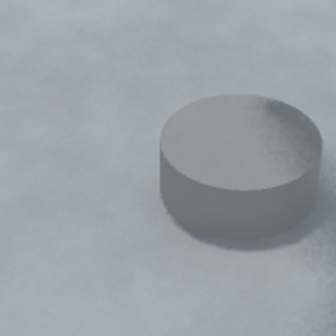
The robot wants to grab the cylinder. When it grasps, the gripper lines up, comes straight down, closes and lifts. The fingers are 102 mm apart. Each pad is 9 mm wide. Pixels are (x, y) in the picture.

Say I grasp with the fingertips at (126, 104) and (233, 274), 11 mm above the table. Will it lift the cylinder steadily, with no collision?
No.
